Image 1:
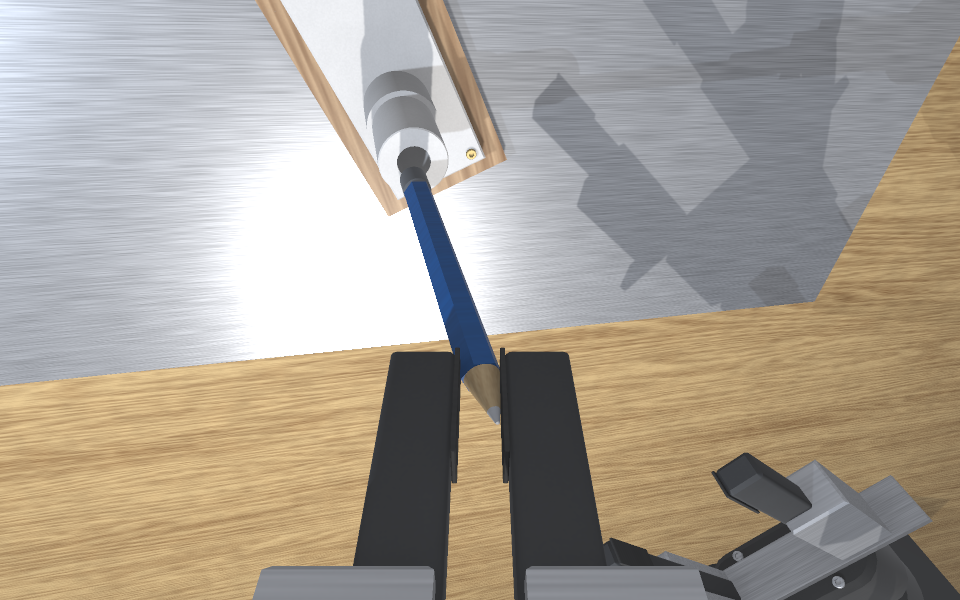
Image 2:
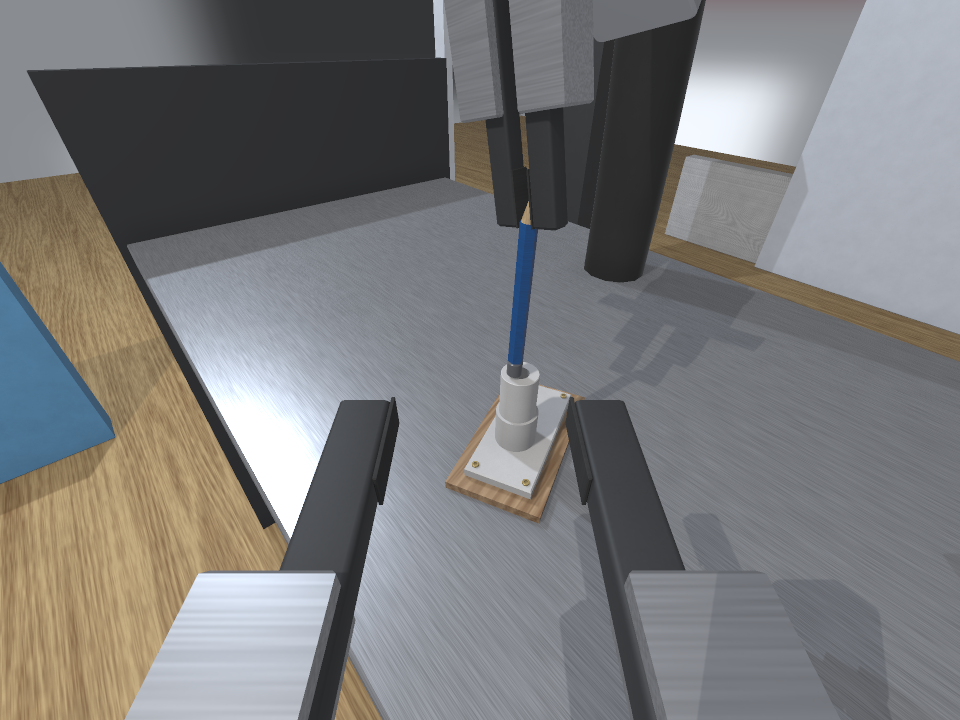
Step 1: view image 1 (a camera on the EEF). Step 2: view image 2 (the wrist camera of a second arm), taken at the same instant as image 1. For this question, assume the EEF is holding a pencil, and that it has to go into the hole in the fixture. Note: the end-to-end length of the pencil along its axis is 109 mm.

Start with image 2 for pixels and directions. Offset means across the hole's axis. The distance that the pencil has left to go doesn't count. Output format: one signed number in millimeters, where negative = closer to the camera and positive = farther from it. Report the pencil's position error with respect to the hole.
-3.3
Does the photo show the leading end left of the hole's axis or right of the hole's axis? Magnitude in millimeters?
left, 3.9 mm
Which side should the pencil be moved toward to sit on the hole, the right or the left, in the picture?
right
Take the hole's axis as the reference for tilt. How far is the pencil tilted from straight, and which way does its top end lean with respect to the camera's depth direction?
2 degrees, top end toward the camera
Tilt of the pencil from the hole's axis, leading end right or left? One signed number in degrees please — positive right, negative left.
-1
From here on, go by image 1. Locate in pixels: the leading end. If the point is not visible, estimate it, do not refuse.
x=412, y=178
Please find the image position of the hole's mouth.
x=413, y=162
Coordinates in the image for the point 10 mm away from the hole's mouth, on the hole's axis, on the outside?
x=417, y=175
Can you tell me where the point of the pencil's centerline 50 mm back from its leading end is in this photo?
x=440, y=258
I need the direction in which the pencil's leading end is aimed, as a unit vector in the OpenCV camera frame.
[-0.25, -0.61, 0.75]
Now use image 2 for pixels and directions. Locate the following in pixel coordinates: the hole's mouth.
x=520, y=372
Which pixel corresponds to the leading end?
x=514, y=373
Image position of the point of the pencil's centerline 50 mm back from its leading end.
x=521, y=304
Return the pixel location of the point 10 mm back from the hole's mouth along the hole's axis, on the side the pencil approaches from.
x=521, y=360
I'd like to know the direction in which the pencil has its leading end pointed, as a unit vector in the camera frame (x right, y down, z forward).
[-0.03, 0.78, 0.63]
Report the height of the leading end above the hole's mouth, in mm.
1.5 mm
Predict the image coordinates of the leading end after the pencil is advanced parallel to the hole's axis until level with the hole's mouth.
x=513, y=375
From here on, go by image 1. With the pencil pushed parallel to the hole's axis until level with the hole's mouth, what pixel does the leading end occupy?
x=412, y=176
